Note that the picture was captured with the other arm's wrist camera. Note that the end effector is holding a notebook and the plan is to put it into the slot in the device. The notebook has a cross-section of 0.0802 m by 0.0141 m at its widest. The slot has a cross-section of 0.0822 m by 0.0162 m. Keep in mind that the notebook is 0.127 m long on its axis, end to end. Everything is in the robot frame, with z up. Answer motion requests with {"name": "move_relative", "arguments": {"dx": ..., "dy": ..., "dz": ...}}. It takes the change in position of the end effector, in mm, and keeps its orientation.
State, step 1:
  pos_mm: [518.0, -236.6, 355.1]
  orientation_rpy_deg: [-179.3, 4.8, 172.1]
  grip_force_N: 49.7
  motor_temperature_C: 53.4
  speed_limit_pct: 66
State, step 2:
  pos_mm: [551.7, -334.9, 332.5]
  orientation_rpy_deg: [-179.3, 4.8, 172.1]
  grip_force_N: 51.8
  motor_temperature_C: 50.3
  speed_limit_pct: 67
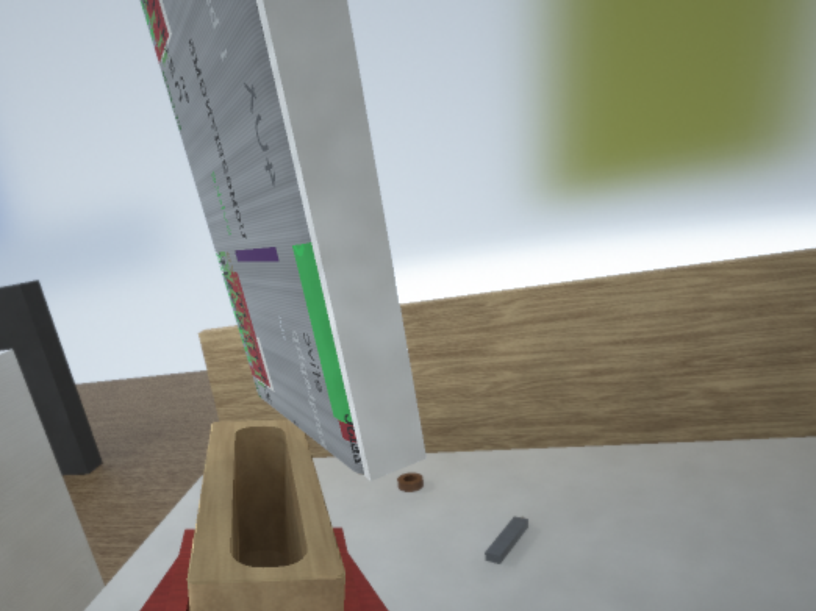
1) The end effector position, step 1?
[518.0, -236.6, 355.1]
